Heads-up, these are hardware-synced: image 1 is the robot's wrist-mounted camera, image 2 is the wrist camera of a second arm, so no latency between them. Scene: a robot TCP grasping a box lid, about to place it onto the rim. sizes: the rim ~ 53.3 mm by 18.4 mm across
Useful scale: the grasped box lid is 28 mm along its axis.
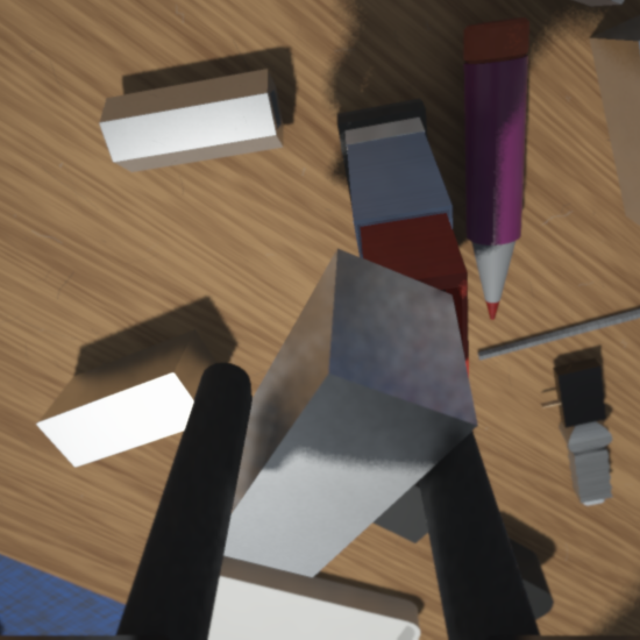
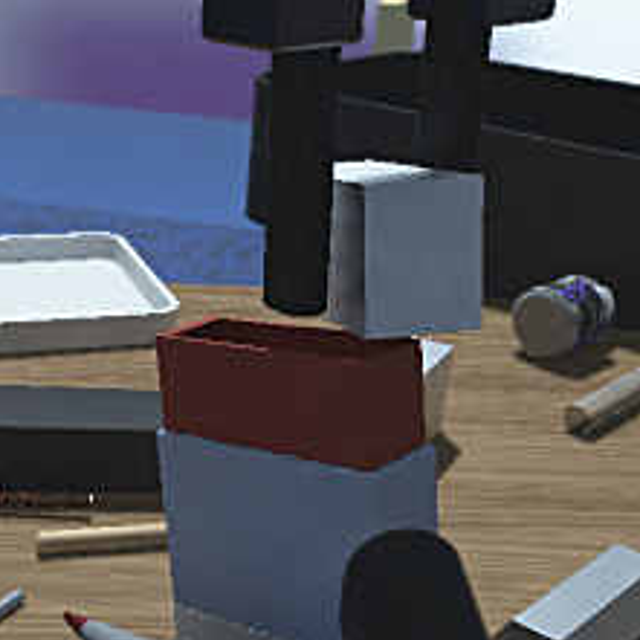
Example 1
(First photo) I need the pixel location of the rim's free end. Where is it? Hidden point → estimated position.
[425, 377]
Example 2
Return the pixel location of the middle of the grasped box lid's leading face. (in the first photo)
[328, 370]
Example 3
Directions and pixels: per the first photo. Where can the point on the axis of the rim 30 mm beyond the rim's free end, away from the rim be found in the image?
[451, 510]
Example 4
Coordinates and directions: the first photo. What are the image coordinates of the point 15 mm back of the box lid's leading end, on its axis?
[323, 431]
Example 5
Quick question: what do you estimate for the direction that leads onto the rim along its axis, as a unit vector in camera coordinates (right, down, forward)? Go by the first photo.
[-0.01, -0.64, 0.77]
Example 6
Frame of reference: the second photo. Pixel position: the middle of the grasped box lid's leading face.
[369, 310]
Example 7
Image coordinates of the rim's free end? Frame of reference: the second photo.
[281, 337]
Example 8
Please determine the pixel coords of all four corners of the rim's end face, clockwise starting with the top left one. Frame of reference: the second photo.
[154, 335], [212, 315], [421, 339], [365, 363]
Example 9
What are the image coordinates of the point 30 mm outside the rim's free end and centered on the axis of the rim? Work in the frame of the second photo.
[270, 187]
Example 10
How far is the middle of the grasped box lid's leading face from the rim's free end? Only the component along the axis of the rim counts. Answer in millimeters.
2 mm
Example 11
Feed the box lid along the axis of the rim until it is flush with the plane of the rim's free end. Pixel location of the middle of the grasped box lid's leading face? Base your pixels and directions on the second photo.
[370, 318]
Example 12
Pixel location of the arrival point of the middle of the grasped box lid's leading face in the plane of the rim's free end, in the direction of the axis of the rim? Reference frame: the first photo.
[328, 365]
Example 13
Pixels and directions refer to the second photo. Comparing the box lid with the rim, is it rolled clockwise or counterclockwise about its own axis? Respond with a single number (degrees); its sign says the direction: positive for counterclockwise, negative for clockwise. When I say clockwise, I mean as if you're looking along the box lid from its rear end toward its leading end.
-35
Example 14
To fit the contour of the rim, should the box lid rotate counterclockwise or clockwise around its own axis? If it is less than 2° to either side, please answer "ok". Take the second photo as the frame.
counterclockwise
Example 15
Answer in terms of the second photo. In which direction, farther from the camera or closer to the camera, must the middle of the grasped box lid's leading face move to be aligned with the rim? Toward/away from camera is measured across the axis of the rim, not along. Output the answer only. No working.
closer
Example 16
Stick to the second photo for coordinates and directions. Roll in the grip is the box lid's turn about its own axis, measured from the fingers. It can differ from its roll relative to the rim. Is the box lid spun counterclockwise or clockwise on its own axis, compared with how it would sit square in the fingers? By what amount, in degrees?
24° clockwise
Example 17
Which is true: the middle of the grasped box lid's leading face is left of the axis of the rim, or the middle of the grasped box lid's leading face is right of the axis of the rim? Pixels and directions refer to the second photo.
right
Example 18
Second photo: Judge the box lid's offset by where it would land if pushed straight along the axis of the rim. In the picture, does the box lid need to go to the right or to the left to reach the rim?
It needs to go to the left.
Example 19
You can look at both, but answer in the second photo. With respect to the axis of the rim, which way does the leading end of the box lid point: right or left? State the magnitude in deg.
2° left
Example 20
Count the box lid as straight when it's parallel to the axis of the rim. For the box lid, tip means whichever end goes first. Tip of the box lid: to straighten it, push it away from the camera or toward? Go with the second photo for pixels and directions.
Away
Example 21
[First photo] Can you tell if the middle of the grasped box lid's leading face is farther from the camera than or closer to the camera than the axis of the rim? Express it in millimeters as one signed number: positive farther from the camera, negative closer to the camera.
-7
